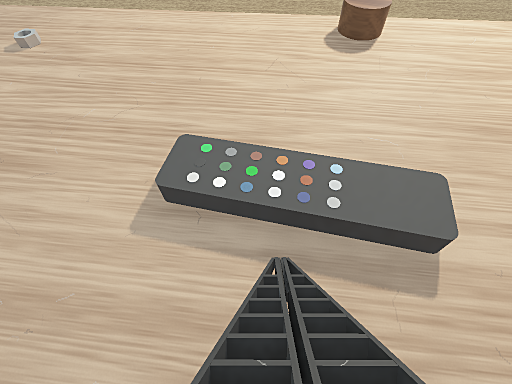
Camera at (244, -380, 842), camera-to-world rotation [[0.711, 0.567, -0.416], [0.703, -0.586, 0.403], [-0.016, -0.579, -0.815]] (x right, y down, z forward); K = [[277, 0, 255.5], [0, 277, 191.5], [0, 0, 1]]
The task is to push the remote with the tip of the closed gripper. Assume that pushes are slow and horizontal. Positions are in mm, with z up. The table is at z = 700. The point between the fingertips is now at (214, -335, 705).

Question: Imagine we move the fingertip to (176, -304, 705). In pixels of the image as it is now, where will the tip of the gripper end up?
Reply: (266, 185)

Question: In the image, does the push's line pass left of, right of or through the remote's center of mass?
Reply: Left of it

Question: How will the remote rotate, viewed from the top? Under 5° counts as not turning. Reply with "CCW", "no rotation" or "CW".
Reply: CW
